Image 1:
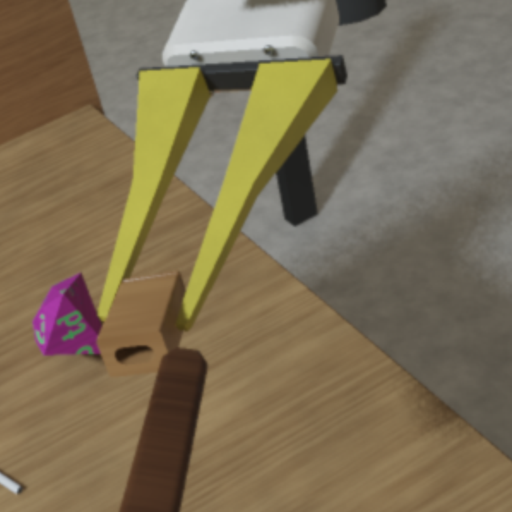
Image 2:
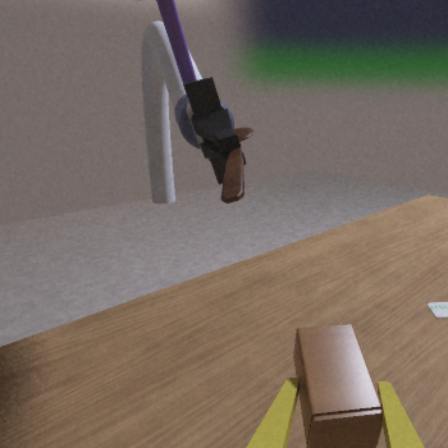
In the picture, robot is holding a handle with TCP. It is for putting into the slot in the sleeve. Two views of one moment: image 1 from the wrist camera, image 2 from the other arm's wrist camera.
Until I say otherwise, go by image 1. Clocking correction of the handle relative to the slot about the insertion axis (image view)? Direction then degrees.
CCW 18 deg
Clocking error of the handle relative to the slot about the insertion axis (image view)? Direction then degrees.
CW 18 deg
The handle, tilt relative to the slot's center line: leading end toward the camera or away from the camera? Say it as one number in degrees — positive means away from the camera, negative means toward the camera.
-1
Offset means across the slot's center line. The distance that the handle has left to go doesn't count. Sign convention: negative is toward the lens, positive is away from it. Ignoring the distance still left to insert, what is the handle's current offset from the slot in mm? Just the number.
-51
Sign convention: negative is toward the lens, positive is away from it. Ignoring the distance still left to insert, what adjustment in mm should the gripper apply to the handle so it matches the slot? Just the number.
51
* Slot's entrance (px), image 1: [134, 354]
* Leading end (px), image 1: [187, 352]
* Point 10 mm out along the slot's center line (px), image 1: [127, 373]
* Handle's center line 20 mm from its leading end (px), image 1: [173, 409]
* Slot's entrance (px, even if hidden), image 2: [323, 341]
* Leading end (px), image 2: [232, 199]
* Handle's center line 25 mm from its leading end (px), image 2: [233, 181]
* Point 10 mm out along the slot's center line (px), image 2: [318, 324]
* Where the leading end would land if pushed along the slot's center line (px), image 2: [227, 265]
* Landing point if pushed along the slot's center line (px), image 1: [215, 241]
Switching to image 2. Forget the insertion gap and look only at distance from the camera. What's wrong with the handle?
Too close to the camera.
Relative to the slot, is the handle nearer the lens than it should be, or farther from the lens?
Nearer
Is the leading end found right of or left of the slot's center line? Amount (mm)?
31 mm left
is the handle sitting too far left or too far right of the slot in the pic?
too far left
